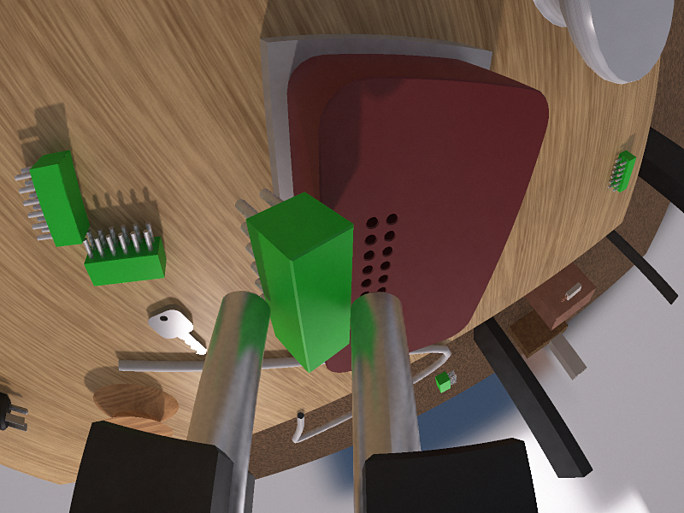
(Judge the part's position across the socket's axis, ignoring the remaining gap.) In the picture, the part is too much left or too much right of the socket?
Too much left
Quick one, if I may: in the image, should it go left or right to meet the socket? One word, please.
right
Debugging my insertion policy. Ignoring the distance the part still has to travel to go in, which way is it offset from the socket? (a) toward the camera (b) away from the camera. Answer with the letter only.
a
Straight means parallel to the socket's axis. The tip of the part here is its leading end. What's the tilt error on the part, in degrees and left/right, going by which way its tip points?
22.0° left
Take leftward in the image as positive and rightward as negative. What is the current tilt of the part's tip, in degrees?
22.0°
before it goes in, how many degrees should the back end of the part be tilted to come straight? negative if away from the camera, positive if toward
+6.7°
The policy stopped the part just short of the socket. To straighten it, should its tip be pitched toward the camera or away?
Its tip should be pitched away from the camera.
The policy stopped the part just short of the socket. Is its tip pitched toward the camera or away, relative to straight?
Its tip is pitched toward the camera.
